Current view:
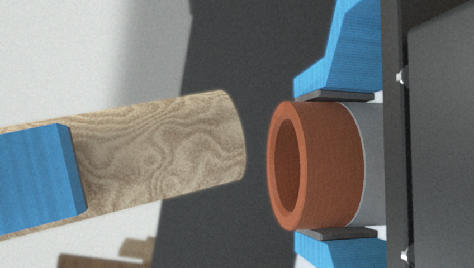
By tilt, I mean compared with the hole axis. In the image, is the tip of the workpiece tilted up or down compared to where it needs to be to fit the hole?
up
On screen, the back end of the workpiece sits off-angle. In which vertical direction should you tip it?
Up
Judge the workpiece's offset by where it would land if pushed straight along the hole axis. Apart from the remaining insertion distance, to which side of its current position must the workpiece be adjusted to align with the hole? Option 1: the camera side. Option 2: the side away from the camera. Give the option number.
1
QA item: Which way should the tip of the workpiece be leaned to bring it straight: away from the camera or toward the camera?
The tip should be leaned 9° toward the camera.
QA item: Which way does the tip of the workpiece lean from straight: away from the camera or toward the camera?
The tip leans 9° away from the camera.
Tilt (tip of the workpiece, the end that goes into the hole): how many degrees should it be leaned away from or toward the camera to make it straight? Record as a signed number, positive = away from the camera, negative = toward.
-9°
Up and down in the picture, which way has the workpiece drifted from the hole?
Up
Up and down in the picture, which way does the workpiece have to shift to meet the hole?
Down
